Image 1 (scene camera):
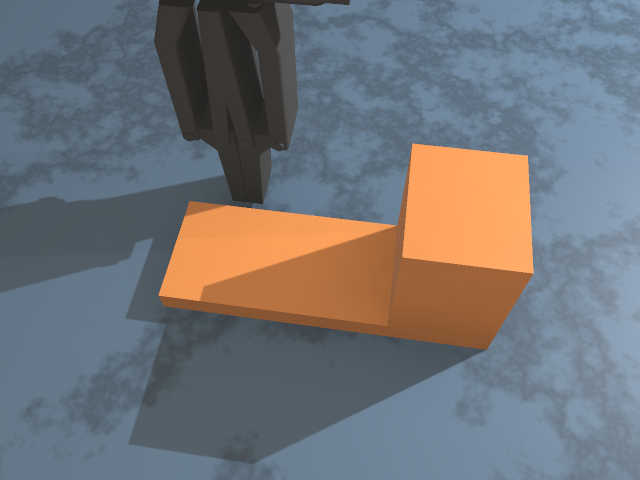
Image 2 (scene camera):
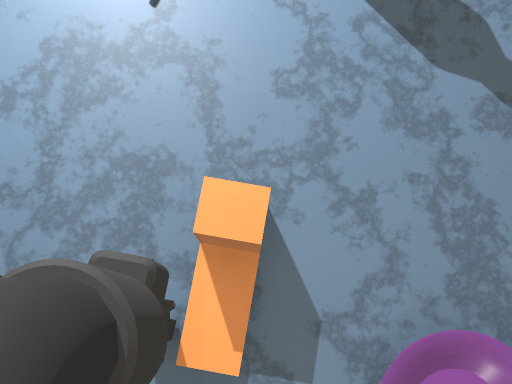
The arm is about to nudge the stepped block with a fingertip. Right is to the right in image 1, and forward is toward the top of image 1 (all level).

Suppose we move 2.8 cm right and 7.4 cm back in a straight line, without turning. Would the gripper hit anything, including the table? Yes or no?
Yes
